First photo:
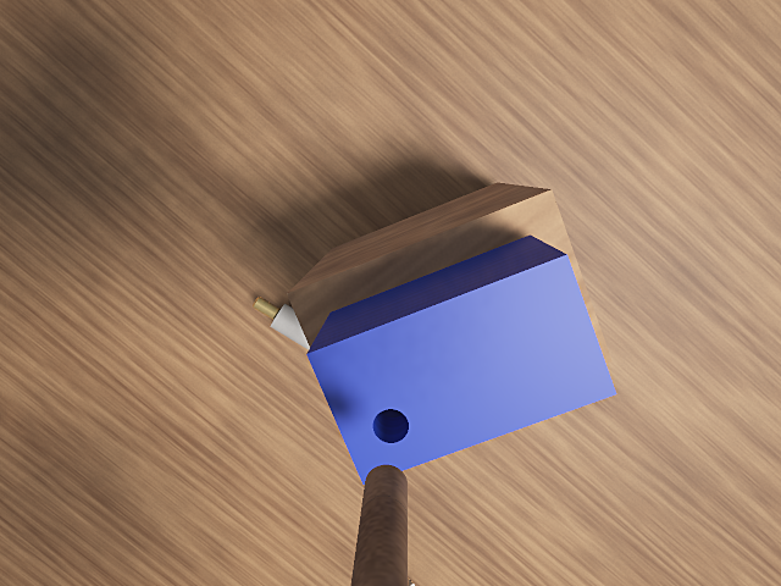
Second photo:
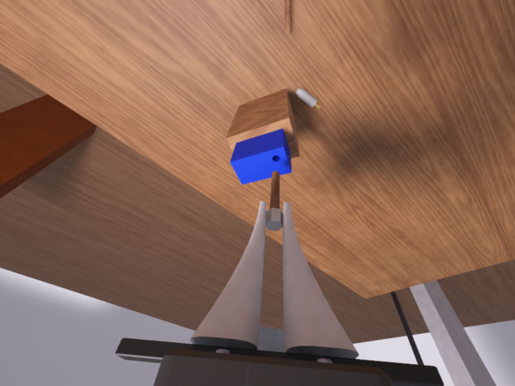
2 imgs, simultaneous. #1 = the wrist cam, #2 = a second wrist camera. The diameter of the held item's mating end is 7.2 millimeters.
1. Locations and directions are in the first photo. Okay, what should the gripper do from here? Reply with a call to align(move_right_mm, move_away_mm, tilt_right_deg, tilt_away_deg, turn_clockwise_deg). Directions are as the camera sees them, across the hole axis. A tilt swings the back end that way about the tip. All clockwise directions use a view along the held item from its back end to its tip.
align(0.0, 0.0, 0, 0, 0)
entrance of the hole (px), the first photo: (390, 426)
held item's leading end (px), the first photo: (386, 484)
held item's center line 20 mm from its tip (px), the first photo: (381, 554)
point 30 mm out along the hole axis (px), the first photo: (385, 498)
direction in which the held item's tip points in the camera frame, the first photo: [0.03, -0.19, 0.98]
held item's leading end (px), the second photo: (275, 174)
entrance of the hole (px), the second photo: (276, 158)
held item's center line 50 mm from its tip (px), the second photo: (274, 216)
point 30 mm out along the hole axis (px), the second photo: (275, 177)
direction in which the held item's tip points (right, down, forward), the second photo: [0.08, -0.66, 0.74]
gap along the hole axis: 25.4 mm
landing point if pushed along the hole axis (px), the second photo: (276, 158)
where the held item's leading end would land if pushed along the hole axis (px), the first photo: (390, 426)
